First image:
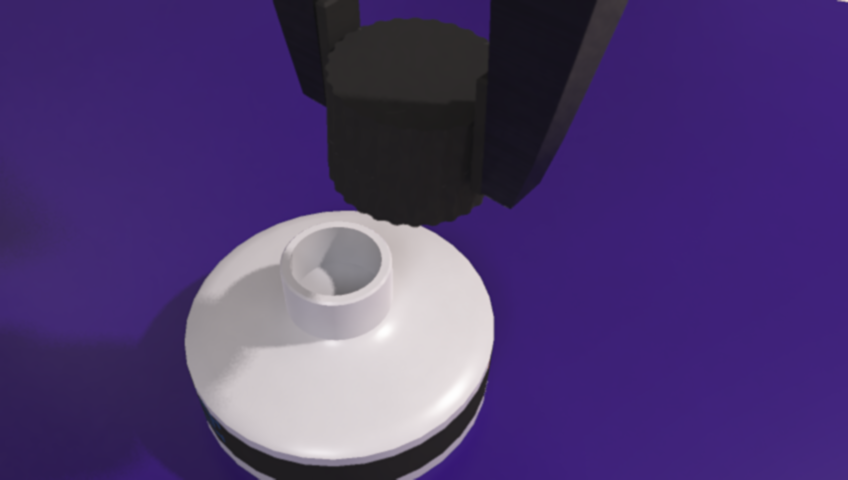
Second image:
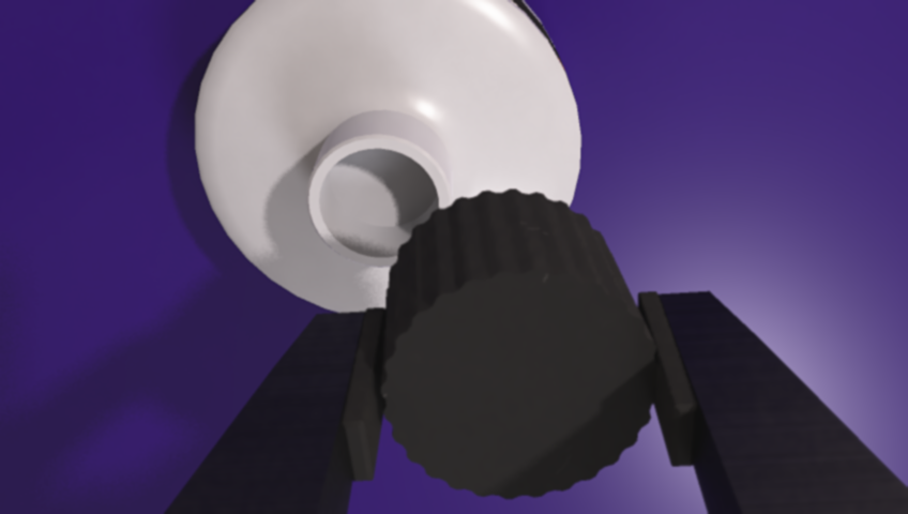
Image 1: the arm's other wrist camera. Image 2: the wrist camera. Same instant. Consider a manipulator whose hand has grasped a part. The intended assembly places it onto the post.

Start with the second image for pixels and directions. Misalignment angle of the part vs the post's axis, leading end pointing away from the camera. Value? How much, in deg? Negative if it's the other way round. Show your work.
Leading end at [502, 295]
20 mm back along its center line: [520, 388]
If it were straight, that would be at [510, 391]
The difference has a component of 3.4 px toward the camera
At about 7.57 px/mm, that's 3.4 / 7.57 = 0.4 mm
Its rear end leans asin(0.4 / 20) = 1° that way, so its leading end points away from the camera
=> 1
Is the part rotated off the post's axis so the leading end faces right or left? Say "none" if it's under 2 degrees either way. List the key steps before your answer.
Leading end at [502, 295]
20 mm back along its center line: [520, 388]
If it were straight, that would be at [510, 391]
The difference has a component of 9.4 px right
At about 9.31 px/mm, that's 9.4 / 9.31 = 1.0 mm
Its rear end leans asin(1.0 / 20) = 3° that way, so its leading end points left
=> left
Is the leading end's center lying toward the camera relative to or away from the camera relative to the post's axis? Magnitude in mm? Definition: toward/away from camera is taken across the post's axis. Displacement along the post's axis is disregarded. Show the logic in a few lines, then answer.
The second image: leading end at [502, 295], post at [379, 204]
The first image: leading end at [411, 165], post at [336, 260]
Let g be the gap along the axis, d the offset away from the second image's camera, and s the offset to the right in the second image
s ≈ 18.7 mm
In the second image it looks 8.3 mm out along the axis: 0.43 g + 0.89 d - 0.14 s = 8.3
In the first image it looks 15.5 mm out along the axis: 0.67 g - 0.41 d - 0.63 s = 15.5
Solving: g = 37.2 mm, d = -5.7 mm
=> toward, 5.7 mm
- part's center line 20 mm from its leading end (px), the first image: [419, 74]
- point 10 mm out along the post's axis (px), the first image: [333, 228]
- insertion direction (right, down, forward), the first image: [-0.02, 0.68, 0.73]
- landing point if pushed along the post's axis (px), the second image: [491, 181]
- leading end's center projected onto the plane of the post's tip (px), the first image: [410, 297]
